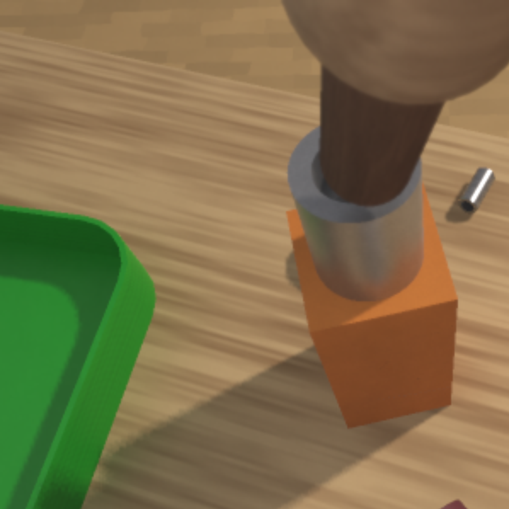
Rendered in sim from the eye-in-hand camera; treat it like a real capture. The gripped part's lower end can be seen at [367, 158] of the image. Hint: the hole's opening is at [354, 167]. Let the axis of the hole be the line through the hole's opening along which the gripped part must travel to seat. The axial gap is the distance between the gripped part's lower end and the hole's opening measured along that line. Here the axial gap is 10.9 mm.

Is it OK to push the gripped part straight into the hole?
Not yet. Swing the gripped part's top 7° left and 24° to the far side, pivoting on its lower end. Move the gripped part 3.2 mm left and 8.2 mm to the far side. Then push it straight in.
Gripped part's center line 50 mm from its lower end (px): [396, 27]
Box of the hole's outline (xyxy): [311, 134, 397, 202]
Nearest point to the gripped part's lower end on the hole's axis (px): [348, 132]
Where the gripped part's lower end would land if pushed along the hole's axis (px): [371, 192]
